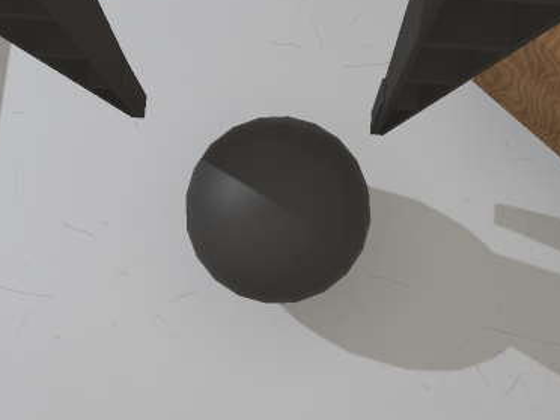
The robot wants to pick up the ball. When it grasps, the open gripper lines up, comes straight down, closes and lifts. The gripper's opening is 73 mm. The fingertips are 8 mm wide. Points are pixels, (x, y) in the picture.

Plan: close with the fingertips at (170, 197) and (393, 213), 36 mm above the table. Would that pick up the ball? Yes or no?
Yes
